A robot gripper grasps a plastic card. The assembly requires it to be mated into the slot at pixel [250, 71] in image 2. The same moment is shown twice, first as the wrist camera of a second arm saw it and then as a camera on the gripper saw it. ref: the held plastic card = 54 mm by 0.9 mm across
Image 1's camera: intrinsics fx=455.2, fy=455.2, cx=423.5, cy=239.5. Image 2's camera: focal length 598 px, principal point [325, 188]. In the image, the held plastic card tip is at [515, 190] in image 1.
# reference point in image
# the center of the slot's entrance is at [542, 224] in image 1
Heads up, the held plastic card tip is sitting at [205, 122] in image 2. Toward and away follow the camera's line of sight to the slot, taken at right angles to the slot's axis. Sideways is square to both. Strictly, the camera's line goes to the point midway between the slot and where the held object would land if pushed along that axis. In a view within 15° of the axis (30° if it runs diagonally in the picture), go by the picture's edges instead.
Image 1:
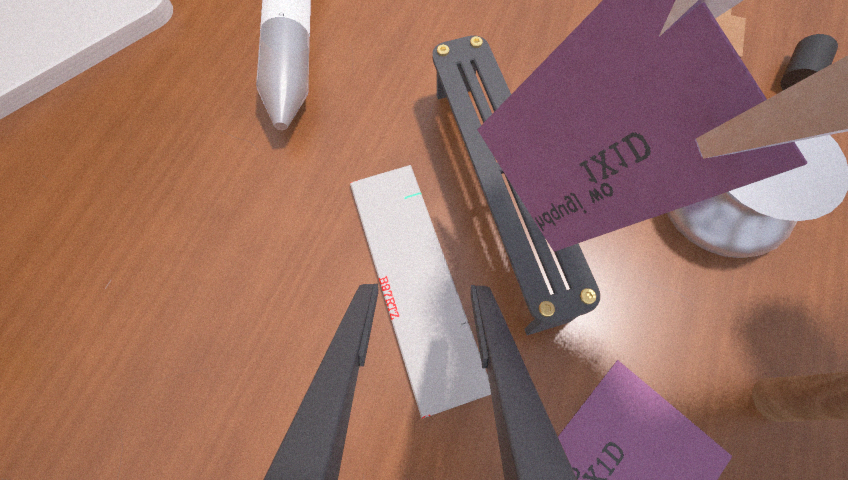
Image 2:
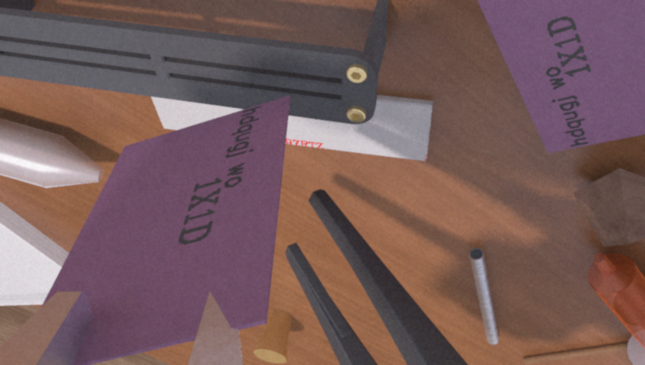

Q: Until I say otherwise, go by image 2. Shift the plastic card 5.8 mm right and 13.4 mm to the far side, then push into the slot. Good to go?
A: Not yet. That move goes the wrong way. Tilt the plastic card's back end 3.7° left and 21.2° to the far side, pivoting on its tip. Turn it 18.6° clockwise, as seen from its back end. Move the plastic card 5.8 mm right and 13.4 mm to the near side. Then slide it straight in.

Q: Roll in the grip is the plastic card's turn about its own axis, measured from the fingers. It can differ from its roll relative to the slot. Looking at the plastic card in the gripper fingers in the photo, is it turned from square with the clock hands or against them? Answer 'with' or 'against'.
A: against

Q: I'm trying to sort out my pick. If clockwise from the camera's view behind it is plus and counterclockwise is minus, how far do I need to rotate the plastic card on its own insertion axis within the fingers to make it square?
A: 18.6°
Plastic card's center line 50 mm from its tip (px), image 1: [609, 130]
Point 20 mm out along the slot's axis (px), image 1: [554, 201]
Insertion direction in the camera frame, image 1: [0.02, 0.36, 0.93]
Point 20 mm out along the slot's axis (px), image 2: [229, 119]
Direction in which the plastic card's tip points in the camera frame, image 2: [0.00, -0.58, 0.81]
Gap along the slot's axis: 14.1 mm
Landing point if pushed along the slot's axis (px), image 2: [220, 90]
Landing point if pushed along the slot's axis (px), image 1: [509, 206]

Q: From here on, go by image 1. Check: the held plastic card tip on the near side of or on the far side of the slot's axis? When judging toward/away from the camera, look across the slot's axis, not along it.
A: Far side

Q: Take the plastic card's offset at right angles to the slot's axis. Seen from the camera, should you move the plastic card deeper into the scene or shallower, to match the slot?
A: Shallower
